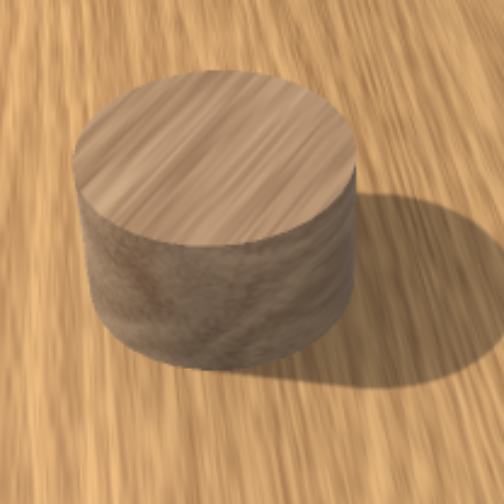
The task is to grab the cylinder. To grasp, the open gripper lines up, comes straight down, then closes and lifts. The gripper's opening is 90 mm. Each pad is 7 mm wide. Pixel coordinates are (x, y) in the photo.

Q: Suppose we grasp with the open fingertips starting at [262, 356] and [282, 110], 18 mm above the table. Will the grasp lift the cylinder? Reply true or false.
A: true
